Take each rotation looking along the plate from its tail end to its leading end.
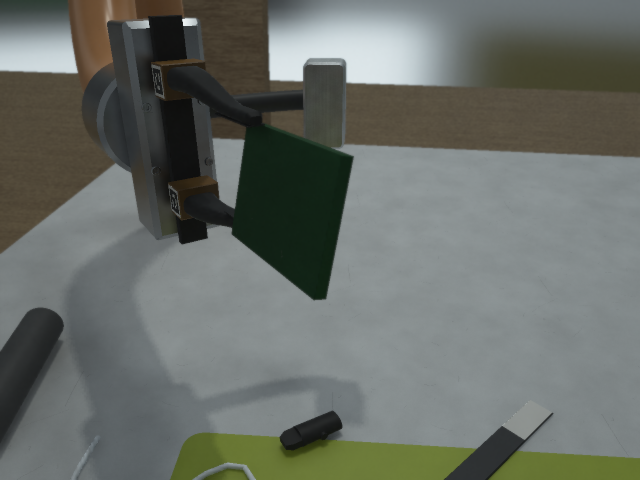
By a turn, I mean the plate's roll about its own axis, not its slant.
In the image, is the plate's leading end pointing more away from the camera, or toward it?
toward
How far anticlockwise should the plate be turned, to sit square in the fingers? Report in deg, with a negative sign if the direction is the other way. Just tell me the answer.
-14
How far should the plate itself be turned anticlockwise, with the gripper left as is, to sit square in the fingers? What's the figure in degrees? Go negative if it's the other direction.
-14
